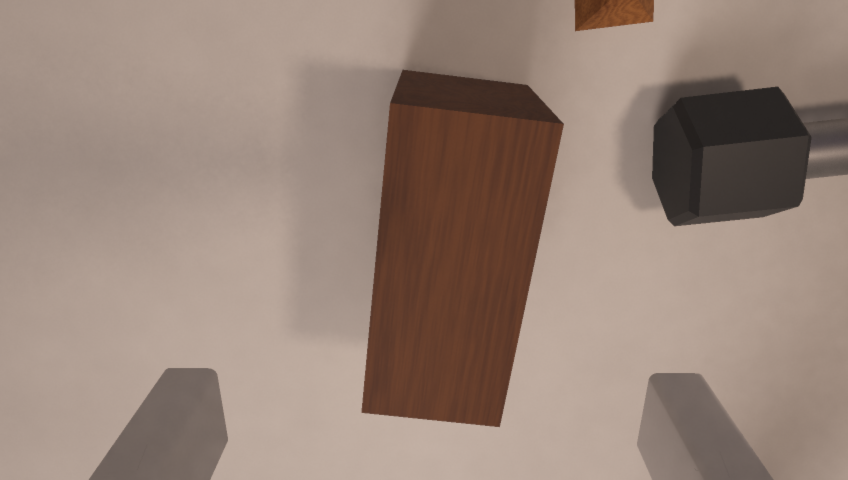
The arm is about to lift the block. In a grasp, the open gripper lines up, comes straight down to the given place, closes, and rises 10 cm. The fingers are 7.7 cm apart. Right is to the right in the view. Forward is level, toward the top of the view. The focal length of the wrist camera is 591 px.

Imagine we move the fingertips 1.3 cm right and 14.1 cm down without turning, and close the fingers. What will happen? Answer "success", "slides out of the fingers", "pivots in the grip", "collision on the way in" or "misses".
success

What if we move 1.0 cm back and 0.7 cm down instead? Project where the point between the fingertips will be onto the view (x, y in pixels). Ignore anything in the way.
[431, 425]
